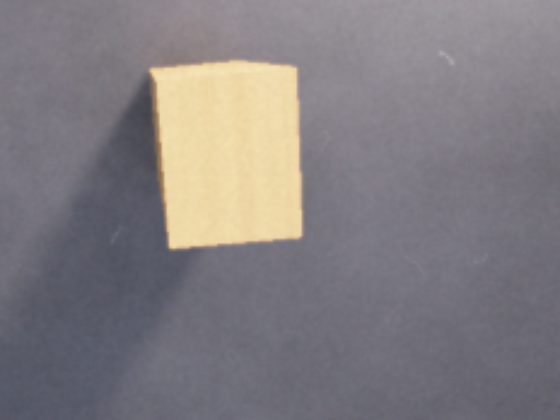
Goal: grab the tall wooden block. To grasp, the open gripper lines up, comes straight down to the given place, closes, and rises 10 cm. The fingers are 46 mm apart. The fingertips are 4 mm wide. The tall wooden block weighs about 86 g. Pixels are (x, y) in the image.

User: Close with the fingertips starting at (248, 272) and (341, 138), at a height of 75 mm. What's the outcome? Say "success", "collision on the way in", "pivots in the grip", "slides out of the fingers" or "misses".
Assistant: slides out of the fingers
